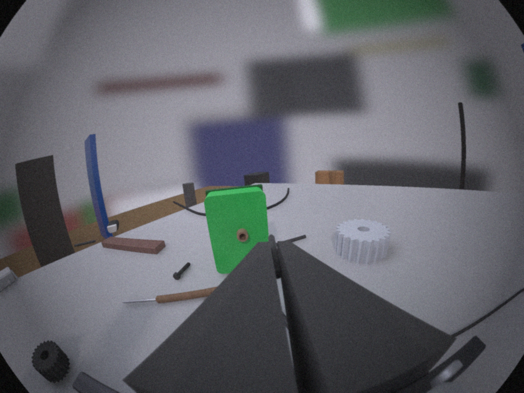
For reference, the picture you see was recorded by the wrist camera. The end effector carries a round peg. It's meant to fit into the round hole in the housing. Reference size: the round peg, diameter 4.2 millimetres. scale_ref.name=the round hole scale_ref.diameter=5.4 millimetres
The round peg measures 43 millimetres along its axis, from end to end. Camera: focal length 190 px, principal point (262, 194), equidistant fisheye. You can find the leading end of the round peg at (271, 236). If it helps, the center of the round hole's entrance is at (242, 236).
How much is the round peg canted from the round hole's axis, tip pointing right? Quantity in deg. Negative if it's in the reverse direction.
+7
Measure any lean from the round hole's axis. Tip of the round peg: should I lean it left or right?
Left.
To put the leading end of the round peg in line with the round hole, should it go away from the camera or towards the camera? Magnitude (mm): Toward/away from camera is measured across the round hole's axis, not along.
Away, 7.1 mm
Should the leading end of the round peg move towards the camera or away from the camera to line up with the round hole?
Away
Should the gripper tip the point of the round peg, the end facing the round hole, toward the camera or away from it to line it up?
Toward the camera
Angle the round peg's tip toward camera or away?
toward
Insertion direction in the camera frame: [-0.16, -0.21, 0.97]
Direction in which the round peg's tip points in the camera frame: [-0.02, -0.18, 0.98]
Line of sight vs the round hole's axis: 25 degrees
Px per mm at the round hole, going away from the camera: 1.2
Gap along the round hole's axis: 27.0 mm
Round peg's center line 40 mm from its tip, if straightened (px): (288, 272)
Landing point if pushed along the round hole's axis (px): (264, 221)
